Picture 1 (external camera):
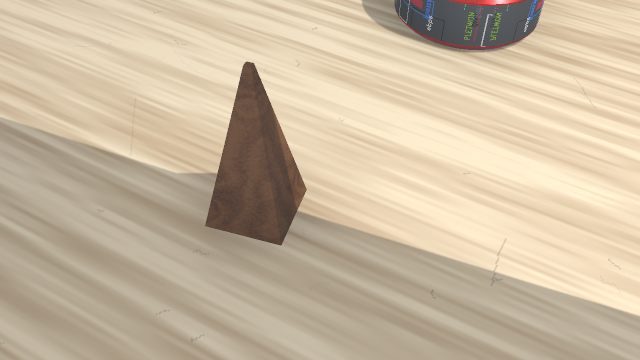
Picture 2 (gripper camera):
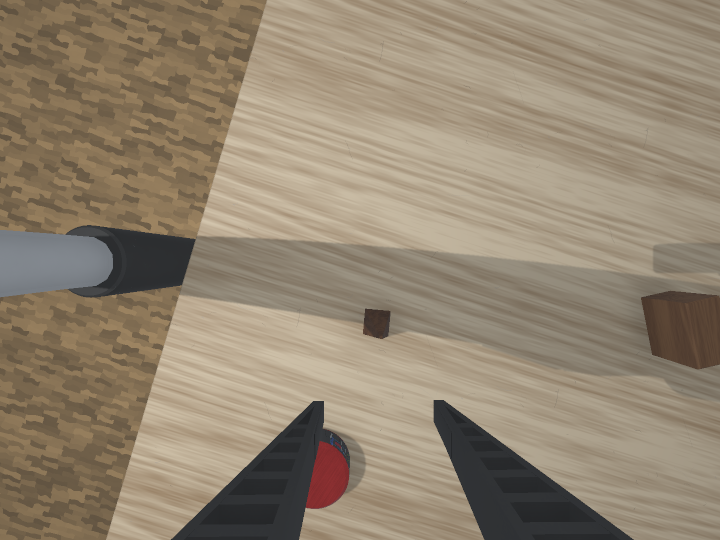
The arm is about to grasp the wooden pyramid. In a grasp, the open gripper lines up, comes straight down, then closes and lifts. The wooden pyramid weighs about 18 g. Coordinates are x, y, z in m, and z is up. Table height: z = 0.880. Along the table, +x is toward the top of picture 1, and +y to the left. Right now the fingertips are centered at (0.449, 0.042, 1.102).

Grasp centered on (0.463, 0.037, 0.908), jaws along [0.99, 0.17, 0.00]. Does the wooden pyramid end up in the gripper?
No.
